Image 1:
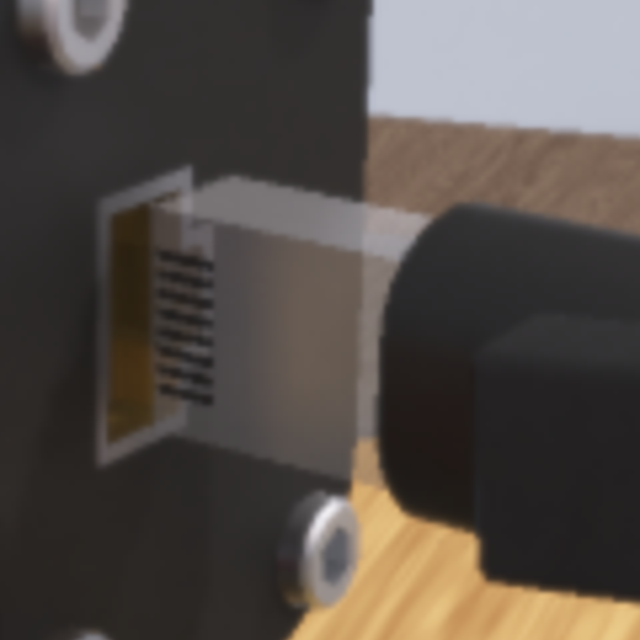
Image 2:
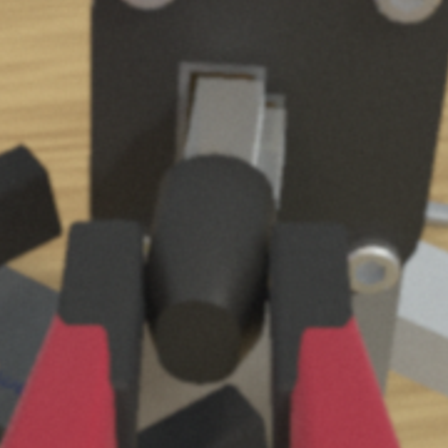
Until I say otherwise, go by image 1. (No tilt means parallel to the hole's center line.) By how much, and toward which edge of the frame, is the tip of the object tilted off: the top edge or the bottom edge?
2° toward the top edge
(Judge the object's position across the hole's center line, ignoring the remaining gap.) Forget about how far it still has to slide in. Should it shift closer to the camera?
Yes
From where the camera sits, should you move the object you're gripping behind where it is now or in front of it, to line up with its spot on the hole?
In front
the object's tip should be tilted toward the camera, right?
yes
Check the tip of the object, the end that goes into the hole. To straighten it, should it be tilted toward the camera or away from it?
Toward the camera
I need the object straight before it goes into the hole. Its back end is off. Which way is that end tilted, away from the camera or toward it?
Toward the camera.
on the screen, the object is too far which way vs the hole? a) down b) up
b
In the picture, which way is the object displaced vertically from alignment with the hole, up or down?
Up
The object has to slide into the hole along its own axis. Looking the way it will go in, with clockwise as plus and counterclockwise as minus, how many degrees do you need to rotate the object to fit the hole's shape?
+3°
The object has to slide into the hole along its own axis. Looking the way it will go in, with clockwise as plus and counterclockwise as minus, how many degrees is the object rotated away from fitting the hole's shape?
-3°
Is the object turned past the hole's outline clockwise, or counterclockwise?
counterclockwise
